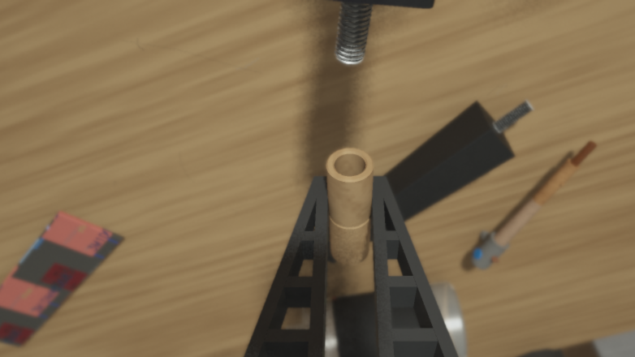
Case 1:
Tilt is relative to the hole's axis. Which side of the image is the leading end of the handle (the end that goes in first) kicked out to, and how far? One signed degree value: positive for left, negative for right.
7.5°
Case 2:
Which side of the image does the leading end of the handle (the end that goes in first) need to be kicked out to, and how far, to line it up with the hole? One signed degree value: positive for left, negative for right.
-7.5°
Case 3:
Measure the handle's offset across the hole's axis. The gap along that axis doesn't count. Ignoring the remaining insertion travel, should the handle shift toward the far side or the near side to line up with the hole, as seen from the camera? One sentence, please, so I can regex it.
It should shift toward the near side.
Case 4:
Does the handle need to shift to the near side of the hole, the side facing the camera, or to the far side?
near
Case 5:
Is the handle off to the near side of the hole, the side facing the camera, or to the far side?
far
